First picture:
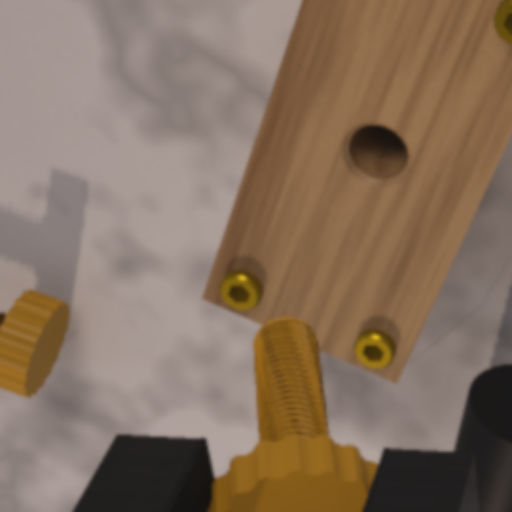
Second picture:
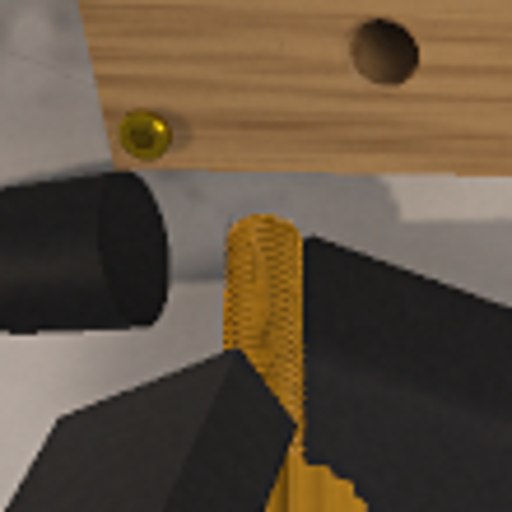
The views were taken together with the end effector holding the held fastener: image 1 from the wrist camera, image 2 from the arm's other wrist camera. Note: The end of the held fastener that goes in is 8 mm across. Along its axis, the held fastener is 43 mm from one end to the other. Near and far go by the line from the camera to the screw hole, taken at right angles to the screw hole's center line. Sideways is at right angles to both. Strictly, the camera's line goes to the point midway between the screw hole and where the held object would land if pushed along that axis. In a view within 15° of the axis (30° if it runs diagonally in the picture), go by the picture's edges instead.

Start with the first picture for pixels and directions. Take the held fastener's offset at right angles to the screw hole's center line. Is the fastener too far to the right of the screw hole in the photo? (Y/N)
Y

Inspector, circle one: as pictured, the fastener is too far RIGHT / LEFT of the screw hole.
Right

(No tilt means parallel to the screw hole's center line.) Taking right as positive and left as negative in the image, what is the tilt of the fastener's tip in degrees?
-15°

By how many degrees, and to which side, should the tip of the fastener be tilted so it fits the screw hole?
15° to the right

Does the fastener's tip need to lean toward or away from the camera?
It needs to lean toward the camera.

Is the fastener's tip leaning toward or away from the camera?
It's leaning away from the camera.

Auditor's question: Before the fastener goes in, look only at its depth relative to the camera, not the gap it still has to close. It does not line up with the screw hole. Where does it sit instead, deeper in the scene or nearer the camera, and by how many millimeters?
Deeper in the scene, 2.5 mm
